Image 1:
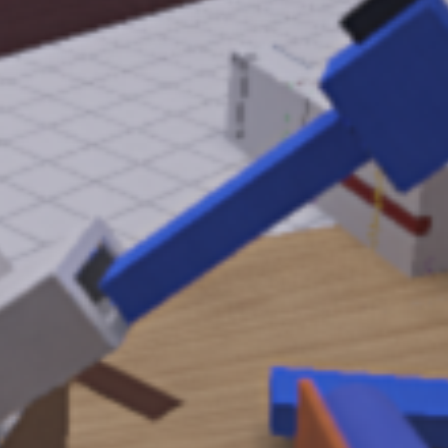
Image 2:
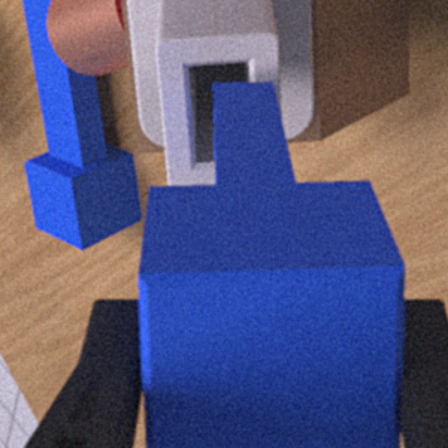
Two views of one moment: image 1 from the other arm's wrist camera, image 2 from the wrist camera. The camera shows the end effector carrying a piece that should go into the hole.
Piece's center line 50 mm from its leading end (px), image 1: (298, 169)
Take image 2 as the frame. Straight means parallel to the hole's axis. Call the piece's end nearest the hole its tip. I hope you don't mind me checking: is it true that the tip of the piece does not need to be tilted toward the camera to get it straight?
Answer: No
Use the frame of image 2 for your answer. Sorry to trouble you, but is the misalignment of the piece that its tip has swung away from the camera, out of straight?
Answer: Yes
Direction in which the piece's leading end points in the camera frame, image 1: [-0.77, 0.58, 0.26]
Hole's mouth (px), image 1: (106, 278)
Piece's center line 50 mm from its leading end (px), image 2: (255, 233)
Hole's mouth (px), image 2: (222, 115)
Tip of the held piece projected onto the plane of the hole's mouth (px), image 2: (243, 127)
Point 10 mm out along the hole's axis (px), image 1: (138, 257)
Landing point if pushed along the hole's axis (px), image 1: (113, 297)
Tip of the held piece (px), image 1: (122, 291)
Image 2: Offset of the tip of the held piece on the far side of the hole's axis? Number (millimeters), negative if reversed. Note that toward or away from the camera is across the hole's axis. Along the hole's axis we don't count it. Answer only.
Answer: 2.8
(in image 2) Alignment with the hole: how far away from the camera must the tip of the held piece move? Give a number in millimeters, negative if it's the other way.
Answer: -2.8
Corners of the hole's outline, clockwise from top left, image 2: (187, 67), (248, 63), (254, 161), (196, 165)
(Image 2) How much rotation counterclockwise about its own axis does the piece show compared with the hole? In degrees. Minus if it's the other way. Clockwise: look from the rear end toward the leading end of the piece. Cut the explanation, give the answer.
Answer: -3
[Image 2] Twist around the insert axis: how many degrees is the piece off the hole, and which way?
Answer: 3°, clockwise
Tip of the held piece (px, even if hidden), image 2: (243, 133)
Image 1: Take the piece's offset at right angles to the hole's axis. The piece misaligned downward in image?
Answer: Yes
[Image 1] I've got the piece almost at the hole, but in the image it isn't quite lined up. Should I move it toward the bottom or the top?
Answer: top
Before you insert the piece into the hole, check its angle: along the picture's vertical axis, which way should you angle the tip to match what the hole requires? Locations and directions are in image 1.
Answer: Up
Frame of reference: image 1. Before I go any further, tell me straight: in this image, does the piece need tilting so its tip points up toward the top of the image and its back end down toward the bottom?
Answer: Yes
